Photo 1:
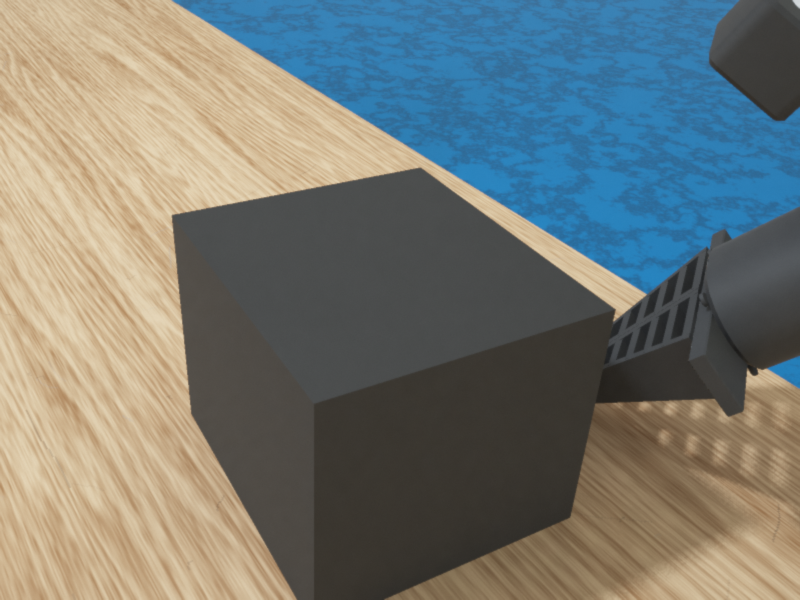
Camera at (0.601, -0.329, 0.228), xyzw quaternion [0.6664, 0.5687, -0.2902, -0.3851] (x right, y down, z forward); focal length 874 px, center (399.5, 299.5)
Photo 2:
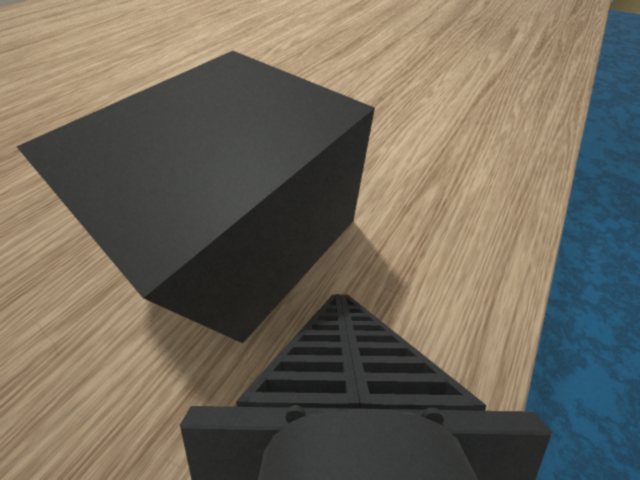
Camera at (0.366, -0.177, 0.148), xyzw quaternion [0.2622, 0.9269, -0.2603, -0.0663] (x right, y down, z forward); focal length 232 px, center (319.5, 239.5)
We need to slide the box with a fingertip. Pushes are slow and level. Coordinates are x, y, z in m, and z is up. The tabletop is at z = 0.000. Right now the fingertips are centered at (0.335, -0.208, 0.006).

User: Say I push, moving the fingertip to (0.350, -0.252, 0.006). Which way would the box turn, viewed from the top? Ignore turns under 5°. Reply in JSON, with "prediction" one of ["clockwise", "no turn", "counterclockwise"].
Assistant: {"prediction": "no turn"}

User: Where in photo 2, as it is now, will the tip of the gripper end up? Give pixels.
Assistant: (286, 256)

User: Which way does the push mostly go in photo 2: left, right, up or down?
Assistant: left

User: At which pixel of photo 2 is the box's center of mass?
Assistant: (237, 195)
